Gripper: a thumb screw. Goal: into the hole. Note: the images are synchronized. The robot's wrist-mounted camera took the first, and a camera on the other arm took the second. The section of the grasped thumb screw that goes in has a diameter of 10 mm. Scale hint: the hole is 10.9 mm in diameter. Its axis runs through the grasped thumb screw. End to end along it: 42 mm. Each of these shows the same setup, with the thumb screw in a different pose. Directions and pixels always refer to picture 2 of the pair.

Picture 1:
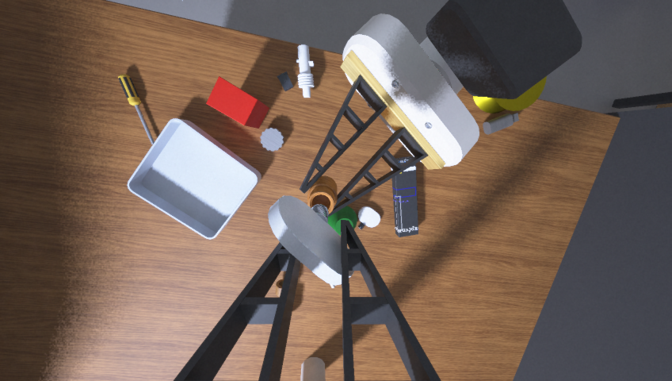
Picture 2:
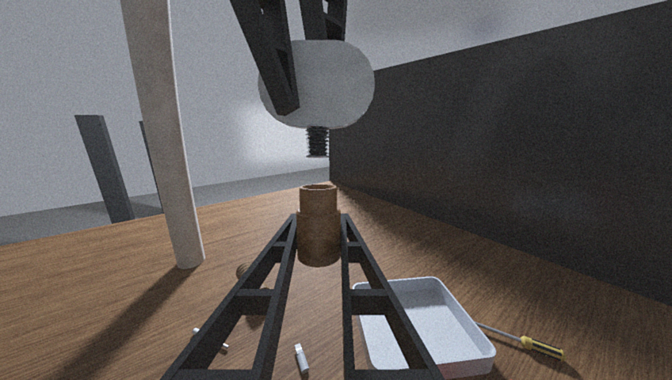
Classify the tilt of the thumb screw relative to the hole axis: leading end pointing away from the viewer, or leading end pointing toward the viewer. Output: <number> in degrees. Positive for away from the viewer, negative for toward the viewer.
0

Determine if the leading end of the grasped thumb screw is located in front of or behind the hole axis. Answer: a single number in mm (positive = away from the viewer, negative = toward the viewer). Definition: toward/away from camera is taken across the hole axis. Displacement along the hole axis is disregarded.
0.0

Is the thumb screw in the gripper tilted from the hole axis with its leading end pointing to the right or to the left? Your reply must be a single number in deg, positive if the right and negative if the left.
0

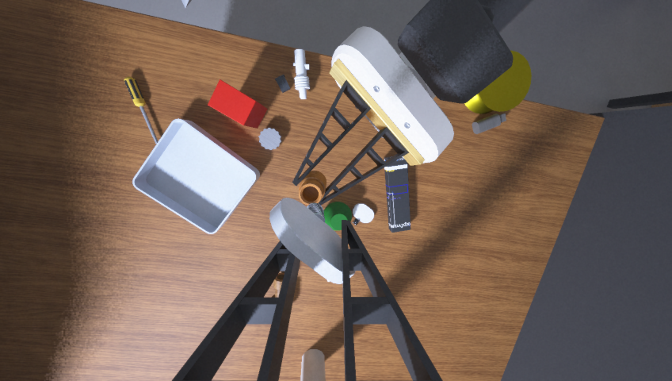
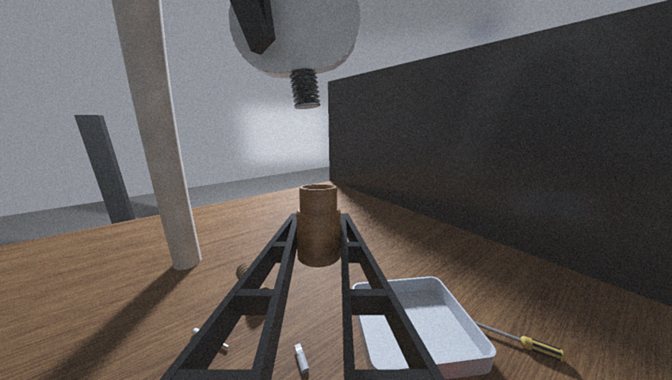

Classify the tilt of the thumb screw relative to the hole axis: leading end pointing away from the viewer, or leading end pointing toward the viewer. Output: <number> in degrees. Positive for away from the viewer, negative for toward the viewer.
2

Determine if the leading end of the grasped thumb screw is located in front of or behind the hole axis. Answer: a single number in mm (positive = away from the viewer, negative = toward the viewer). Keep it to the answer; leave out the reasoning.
-4.7

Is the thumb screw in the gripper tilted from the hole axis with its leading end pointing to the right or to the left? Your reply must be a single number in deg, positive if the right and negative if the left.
7

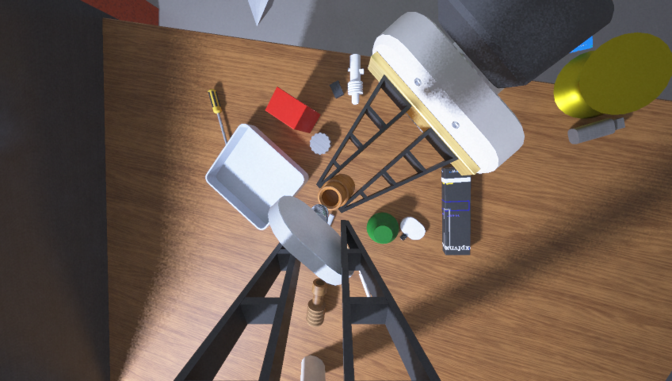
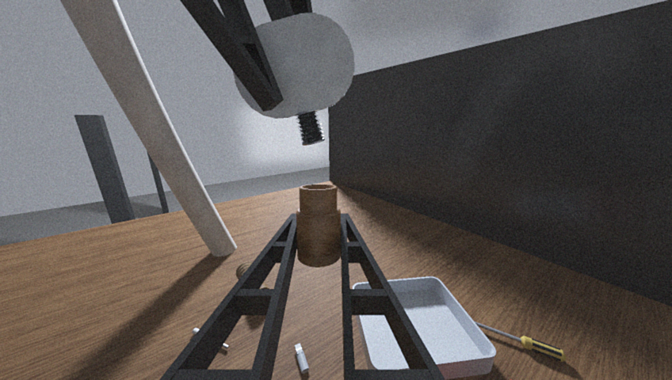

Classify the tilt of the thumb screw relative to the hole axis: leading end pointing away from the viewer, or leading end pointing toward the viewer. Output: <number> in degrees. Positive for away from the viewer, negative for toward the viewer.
9

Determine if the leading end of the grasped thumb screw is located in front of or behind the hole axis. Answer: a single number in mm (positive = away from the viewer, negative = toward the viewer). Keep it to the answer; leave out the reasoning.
1.7

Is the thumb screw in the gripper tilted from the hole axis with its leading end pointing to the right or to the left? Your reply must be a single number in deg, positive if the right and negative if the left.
14

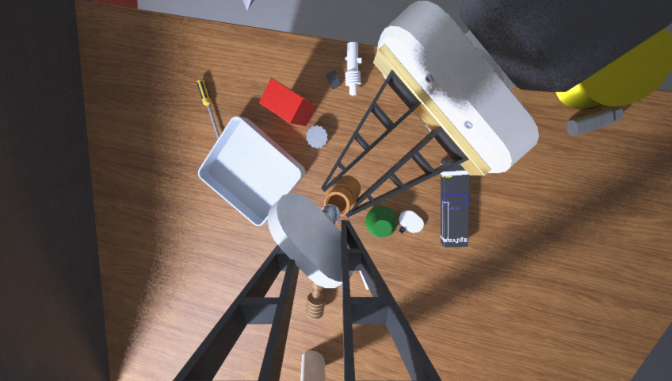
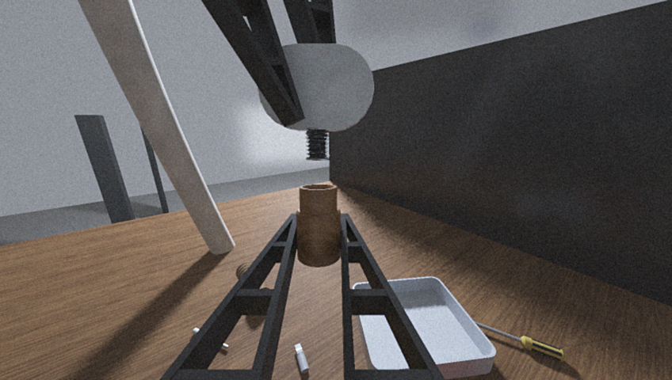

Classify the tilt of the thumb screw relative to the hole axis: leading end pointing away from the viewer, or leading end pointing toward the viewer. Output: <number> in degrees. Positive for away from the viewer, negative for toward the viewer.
0

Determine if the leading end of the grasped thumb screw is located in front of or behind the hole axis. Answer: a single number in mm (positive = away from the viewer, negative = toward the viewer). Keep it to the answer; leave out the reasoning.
0.3

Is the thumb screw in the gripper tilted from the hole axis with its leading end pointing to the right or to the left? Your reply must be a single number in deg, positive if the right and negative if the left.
0
